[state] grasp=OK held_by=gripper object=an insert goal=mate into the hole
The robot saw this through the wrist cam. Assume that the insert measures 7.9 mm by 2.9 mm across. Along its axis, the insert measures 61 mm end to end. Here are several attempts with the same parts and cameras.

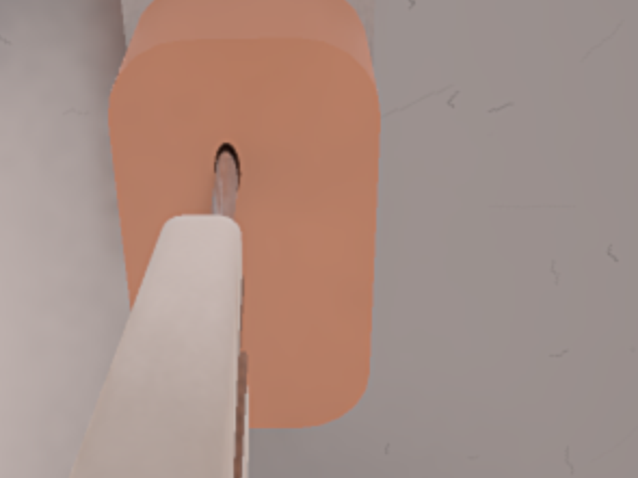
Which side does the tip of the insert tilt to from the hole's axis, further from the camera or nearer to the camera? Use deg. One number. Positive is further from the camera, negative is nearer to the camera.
0
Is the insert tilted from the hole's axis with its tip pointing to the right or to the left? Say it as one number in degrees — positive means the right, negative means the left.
0
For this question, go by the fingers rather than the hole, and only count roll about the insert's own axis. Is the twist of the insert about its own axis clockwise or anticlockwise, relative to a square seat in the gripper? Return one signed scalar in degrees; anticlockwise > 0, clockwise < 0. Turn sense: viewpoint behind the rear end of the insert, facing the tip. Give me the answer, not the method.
0
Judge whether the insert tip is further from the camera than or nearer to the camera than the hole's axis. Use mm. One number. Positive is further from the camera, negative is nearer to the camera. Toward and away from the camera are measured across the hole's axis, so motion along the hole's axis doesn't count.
0
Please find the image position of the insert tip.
(226, 178)
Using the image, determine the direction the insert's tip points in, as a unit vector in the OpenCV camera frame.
[0.02, -0.55, 0.83]

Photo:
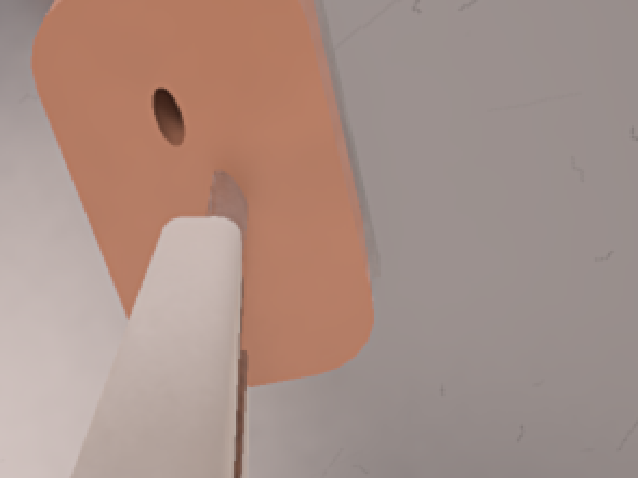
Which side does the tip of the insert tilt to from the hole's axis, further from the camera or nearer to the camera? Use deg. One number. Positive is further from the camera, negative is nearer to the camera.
3
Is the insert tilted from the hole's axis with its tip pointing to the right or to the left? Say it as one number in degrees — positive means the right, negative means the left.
1
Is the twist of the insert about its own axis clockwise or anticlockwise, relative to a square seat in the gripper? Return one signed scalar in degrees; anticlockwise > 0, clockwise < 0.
28
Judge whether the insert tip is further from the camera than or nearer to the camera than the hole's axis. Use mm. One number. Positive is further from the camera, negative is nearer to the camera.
9
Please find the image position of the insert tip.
(231, 193)
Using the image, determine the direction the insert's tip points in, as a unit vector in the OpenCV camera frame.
[0.03, -0.51, 0.86]

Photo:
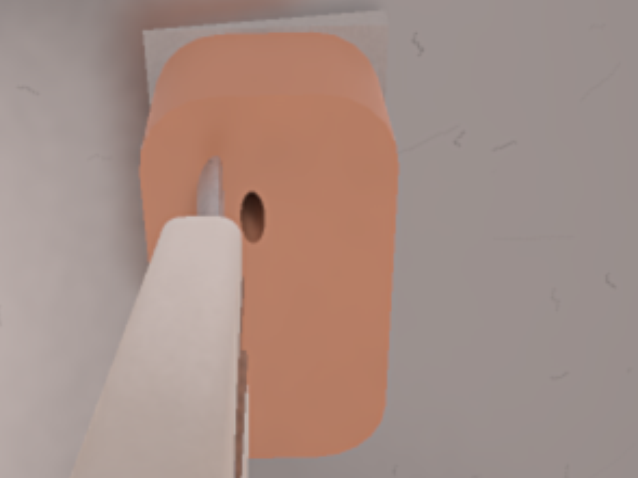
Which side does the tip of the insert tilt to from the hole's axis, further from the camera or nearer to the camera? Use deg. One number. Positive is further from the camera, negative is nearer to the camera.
1
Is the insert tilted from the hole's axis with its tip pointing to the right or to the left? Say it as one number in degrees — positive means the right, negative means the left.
-3
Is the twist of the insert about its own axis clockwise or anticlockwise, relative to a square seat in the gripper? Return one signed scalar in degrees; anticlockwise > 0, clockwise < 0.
-18
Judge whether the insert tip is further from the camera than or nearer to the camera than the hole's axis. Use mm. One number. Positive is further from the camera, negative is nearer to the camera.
-8
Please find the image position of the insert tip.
(209, 181)
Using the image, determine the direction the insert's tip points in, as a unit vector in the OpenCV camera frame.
[-0.05, -0.54, 0.84]

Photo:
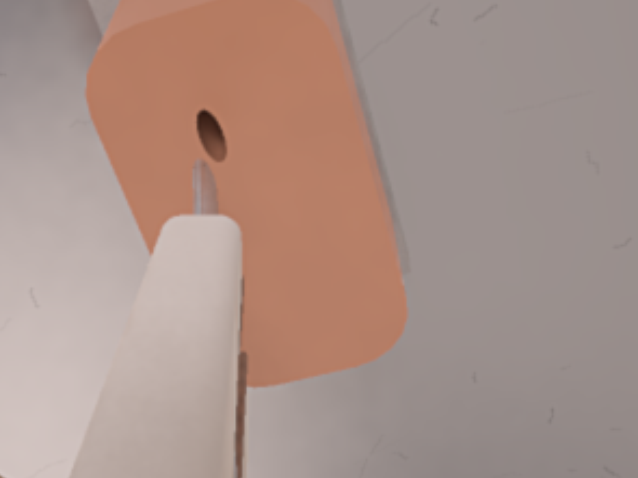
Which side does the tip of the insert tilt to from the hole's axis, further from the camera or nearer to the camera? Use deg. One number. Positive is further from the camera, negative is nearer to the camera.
2
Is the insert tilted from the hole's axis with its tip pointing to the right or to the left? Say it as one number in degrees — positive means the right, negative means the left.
-5
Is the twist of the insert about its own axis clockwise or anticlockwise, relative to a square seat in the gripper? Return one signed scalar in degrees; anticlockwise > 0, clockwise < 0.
9
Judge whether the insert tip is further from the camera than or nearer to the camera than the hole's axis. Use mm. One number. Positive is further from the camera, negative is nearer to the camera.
2
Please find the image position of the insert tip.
(205, 184)
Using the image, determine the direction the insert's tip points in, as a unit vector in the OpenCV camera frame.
[-0.07, -0.53, 0.84]
